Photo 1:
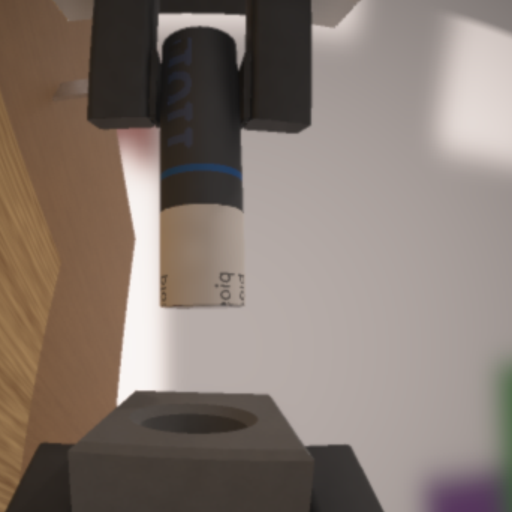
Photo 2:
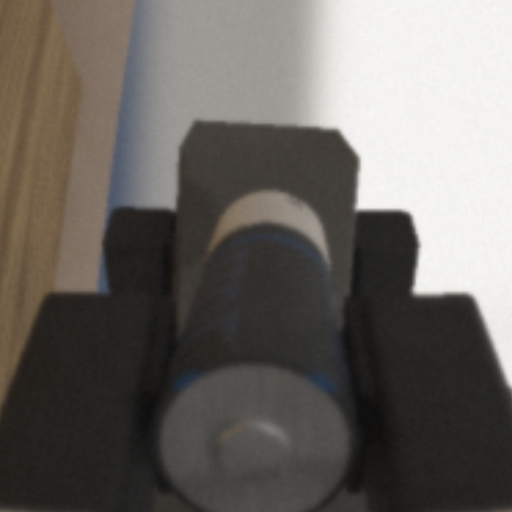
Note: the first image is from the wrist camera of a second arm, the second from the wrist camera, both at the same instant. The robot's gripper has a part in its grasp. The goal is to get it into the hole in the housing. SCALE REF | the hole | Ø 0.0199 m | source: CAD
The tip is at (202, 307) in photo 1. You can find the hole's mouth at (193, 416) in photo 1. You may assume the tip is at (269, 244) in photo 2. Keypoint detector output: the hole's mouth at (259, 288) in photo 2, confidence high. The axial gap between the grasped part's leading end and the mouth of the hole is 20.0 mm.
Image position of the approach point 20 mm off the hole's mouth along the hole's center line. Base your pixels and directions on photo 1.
(196, 305)
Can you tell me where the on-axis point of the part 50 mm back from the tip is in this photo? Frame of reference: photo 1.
(199, 95)
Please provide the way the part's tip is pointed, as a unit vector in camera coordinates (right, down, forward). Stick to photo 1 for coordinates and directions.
[0.02, 1.00, 0.07]
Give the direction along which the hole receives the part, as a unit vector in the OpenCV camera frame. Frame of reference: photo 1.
[-0.03, 1.00, 0.07]
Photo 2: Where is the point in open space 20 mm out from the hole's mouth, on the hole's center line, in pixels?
(260, 327)
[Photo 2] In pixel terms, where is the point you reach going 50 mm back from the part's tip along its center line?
(259, 376)
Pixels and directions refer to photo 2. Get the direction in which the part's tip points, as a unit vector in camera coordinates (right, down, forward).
[0.01, -0.13, 0.99]
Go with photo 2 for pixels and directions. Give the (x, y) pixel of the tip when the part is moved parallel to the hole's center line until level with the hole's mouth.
(267, 214)
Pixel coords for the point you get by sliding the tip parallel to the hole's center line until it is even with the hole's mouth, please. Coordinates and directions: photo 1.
(200, 400)
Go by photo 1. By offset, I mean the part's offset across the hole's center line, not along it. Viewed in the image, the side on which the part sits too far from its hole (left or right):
Right
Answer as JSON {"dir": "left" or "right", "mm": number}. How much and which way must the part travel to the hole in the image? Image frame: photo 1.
{"dir": "left", "mm": 1.2}
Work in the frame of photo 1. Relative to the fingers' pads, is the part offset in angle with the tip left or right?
right
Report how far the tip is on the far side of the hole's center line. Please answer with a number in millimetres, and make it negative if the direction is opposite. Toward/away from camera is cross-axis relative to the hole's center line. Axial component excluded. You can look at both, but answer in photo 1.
14.9
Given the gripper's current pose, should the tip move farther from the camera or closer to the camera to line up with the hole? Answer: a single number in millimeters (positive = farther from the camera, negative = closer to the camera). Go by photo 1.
-14.9
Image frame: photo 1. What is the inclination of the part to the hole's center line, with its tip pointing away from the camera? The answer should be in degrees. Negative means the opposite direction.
0
